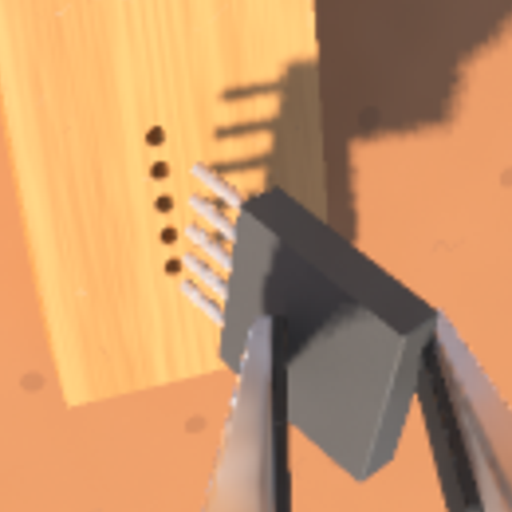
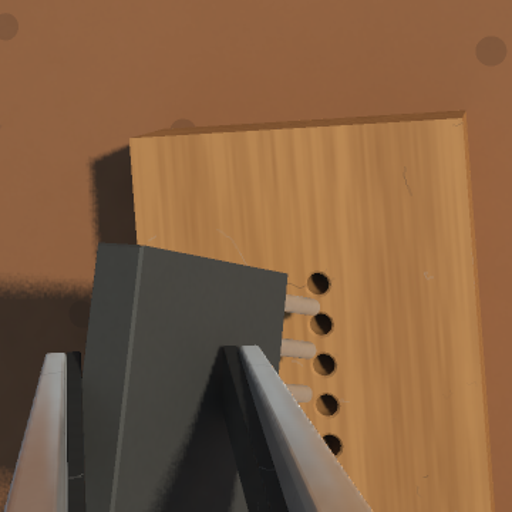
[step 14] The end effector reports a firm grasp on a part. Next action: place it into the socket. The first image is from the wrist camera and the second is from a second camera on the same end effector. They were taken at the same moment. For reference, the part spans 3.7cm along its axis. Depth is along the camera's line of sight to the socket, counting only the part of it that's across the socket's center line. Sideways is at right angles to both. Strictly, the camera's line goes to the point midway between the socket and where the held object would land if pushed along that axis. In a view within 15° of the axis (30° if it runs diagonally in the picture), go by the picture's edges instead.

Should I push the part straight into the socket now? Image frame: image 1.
Not yet. Tilt the part's tail end 17 degrees left and 24 degrees closer to the camera, pivoting on its tip. Turn it 4 degrees counterclockwise, as seen from its tail end. Move the part 1 mm left and 1 mm farther from the camera. Then slide it straight in.
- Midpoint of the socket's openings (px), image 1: (166, 203)
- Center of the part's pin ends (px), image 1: (191, 228)
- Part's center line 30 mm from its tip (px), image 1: (358, 370)
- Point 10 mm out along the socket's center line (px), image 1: (185, 239)
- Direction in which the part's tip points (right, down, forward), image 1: [-0.70, -0.49, 0.53]
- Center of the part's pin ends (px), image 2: (305, 394)
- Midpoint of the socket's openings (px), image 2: (323, 365)
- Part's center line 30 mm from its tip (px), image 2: (145, 381)
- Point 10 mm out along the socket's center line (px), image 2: (312, 385)
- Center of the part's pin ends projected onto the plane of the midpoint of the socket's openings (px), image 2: (315, 374)
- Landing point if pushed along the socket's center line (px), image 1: (172, 195)
